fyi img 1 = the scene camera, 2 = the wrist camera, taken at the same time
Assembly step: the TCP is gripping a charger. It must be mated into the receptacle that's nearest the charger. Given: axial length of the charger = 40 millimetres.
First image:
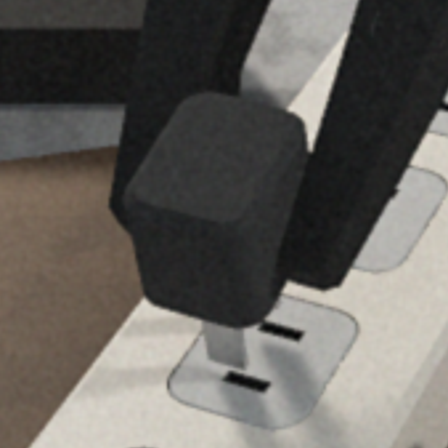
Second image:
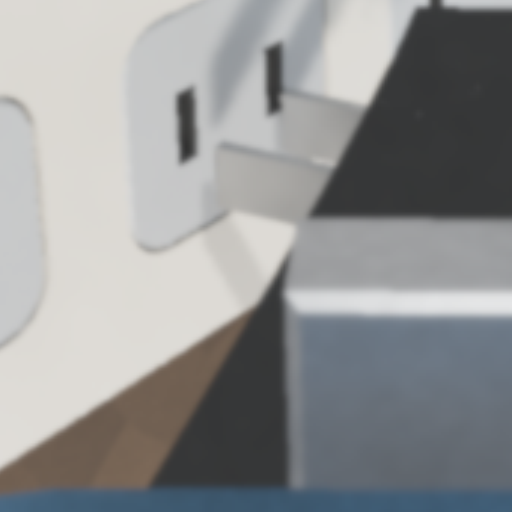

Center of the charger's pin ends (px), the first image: (245, 332)
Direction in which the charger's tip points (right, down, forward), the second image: [-0.93, -0.19, 0.33]
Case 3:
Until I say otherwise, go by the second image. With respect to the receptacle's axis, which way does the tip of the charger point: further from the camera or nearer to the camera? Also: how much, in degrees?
9° nearer
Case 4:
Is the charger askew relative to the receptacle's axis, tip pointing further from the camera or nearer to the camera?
Nearer
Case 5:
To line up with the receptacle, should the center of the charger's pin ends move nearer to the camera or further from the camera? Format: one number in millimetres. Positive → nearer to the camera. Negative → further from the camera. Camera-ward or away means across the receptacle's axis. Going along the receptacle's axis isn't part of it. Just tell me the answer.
1.2
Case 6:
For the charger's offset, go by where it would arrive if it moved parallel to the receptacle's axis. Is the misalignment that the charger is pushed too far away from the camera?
Yes
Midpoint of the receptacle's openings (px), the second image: (231, 101)
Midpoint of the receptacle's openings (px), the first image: (264, 356)
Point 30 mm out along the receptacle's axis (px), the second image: (491, 186)
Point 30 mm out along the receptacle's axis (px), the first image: (258, 204)
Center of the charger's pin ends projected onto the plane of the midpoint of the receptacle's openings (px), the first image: (246, 346)
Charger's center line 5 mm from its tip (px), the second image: (297, 156)
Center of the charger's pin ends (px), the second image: (250, 145)
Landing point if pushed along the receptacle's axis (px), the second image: (227, 137)
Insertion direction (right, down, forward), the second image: [-0.84, -0.26, 0.48]
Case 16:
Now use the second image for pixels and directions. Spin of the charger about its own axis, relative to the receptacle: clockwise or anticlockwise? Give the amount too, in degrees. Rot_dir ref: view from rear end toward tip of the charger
0°
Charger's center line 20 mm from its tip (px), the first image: (230, 247)
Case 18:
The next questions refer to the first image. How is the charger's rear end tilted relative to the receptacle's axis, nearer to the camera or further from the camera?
Nearer
